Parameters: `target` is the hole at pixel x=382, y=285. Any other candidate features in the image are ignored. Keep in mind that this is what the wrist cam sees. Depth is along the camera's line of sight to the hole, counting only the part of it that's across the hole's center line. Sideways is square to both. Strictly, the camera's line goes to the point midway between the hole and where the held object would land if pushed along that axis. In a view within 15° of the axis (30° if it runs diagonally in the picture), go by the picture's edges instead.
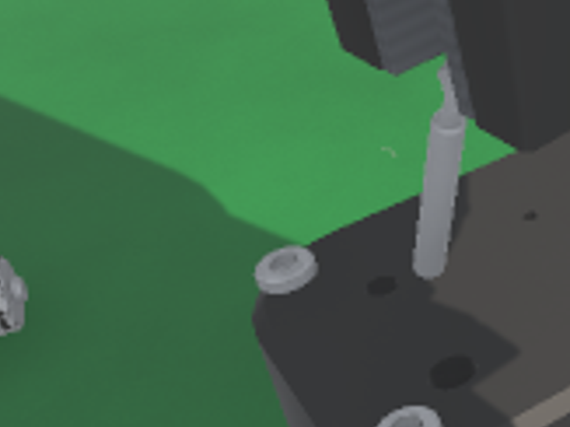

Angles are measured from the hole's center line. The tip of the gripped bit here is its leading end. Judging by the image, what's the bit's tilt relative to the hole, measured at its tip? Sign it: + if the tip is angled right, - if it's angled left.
-10.0°
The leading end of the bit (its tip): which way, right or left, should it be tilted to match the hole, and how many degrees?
Right, 10.0°
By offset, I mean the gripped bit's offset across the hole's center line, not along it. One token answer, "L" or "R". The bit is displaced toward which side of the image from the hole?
R
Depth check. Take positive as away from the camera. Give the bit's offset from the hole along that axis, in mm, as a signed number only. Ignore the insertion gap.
-5
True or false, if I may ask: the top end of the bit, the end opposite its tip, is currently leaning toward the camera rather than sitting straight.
True
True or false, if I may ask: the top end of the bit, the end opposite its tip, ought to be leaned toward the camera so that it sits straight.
False
